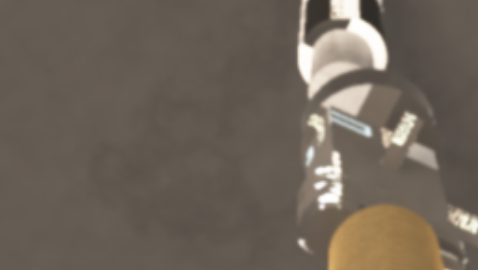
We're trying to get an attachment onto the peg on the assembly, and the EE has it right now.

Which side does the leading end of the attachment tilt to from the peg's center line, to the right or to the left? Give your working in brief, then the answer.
Leading end at (367,131)
30 mm back along its center line: (377,205)
If it were straight, that would be at (371,217)
The difference has a component of 6.0 px to the right
At about 7.08 px/mm, that's 6.0 / 7.08 = 0.8 mm
Its tail end leans asin(0.8 / 30) = 2° that way, so its leading end points to the left
Final answer: Left
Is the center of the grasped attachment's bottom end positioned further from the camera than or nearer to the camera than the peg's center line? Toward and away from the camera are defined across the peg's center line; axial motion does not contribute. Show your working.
Leading end at (367,131), peg at (342,93)
Gap along the axis ≈ 21.9 mm
Pushed straight on, it lands at (365,80)
Its miss has a component of 12.6 px nearer to the camera
Scale that way ≈ 5.27 px/mm
Offset = 12.6 / 5.27 = 2.4 mm
Final answer: Nearer
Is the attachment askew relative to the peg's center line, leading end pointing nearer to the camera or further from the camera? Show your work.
If it were straight, the attachment would be seen about 24° from end-on
It's seen about 21° from end-on
Its tail end leans 24 - 21 = 3° nearer to the camera, so its leading end points further from the camera
Final answer: Further
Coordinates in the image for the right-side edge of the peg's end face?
(376,92)
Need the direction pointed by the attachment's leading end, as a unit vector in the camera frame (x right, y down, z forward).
[-0.03, -0.37, 0.93]
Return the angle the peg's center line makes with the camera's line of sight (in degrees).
22
